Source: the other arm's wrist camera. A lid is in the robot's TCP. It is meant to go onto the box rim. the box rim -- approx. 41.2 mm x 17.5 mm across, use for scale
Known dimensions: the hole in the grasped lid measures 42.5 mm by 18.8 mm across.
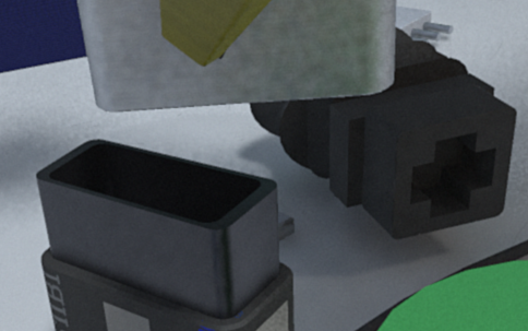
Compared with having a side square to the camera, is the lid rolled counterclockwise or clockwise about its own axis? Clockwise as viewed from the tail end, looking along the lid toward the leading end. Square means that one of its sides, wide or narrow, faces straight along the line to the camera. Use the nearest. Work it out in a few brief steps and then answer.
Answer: Across its leading end, its midline runs from (104, 85) to (391, 63)
Square to the camera, that would run from (102, 91) to (389, 57)
So it's rolled about 6° clockwise
Answer: clockwise

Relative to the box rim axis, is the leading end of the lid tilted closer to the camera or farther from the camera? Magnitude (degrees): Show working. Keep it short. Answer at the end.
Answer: If it were straight, the lid would be seen about 68° from end-on
It's seen about 66° from end-on
Its tail end leans 68 - 66 = 2° closer to the camera, so its leading end points farther from the camera
Answer: 2 degrees farther

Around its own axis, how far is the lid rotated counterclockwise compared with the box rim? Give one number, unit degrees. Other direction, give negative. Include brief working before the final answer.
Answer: Across its leading end, its midline runs from (104, 85) to (391, 63)
Matched to the box rim, that would run from (131, 58) to (374, 96)
So it's rolled about 29° counterclockwise
Answer: 29

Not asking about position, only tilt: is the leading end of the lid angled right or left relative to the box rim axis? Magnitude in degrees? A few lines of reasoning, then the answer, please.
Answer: Leading end at (240, 75)
10 mm back along its center line: (236, 13)
If it were straight, that would be at (237, 12)
The difference has a component of 1.6 px left
At about 6.74 px/mm, that's 1.6 / 6.74 = 0.2 mm
Its tail end leans asin(0.2 / 10) = 1° that way, so its leading end points right
Answer: 1 degree right

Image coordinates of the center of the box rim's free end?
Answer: (149, 179)

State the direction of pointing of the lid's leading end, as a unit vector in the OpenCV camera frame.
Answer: [0.18, 0.80, 0.57]

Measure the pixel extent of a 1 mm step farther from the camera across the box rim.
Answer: 2.8

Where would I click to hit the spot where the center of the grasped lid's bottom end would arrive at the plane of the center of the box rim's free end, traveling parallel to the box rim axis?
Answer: (245, 166)
